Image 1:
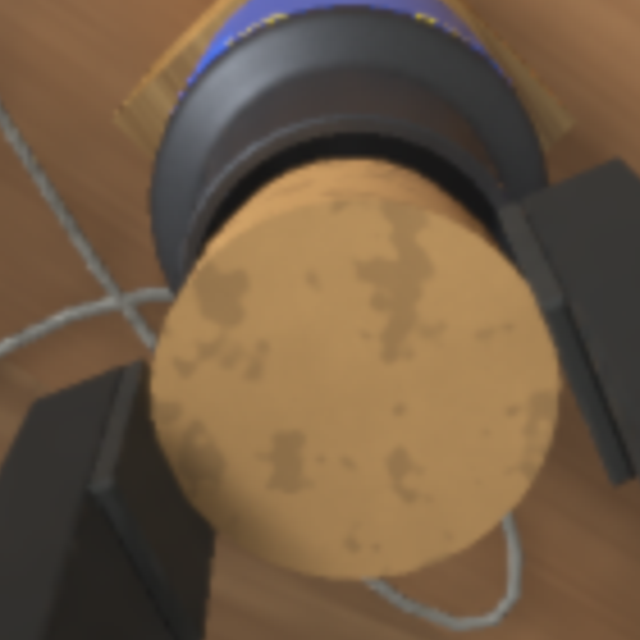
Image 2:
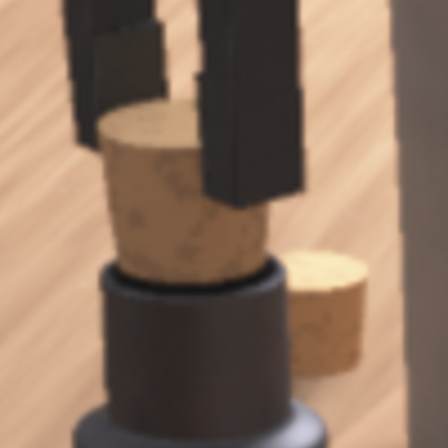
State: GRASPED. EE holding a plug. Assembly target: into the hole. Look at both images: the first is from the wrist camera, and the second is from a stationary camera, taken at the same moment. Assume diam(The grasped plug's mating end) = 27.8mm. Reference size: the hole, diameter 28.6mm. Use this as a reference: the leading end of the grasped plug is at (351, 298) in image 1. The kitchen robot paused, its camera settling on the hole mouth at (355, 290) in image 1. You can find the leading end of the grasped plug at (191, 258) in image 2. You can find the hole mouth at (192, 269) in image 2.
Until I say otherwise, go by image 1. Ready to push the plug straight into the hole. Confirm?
Yes. It's lined up and straight, so push it straight in.

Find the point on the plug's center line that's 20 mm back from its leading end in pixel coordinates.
(354, 377)

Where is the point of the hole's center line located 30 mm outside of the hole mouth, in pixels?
(362, 417)

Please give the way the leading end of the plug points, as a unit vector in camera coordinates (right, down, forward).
[0.02, -0.19, 0.98]

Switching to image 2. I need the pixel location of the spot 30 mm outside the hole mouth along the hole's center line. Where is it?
(186, 100)

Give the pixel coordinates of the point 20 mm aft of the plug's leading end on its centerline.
(187, 146)

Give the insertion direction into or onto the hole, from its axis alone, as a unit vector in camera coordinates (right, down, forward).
[0.09, 0.96, 0.26]

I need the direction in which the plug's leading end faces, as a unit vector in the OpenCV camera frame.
[0.09, 0.96, 0.26]

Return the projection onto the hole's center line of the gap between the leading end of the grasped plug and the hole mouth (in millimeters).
1.8 mm

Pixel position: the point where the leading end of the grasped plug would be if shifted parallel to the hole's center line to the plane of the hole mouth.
(191, 269)

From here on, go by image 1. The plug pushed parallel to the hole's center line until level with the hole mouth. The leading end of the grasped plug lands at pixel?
(351, 292)
